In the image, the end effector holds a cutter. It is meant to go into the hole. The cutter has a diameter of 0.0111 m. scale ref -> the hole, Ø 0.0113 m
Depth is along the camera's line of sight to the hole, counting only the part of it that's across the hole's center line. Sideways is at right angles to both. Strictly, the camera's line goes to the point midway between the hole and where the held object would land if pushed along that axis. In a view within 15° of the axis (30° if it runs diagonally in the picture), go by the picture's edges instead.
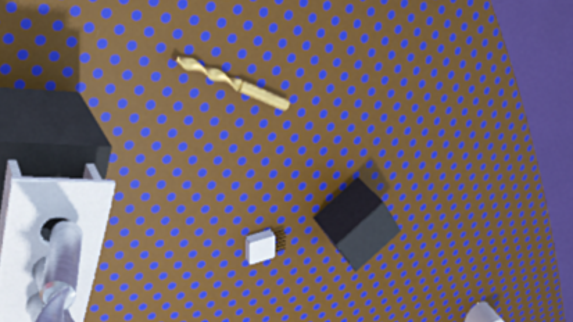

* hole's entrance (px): x=56, y=232
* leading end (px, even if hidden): x=67, y=233
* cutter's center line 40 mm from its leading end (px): x=56, y=303
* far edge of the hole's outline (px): x=61, y=244

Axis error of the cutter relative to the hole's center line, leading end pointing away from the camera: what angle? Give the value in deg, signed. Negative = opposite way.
7

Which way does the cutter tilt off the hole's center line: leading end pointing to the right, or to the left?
right

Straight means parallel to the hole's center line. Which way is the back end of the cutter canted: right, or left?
It's canted left.
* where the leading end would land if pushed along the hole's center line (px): x=65, y=227
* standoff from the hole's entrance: 4.0 mm
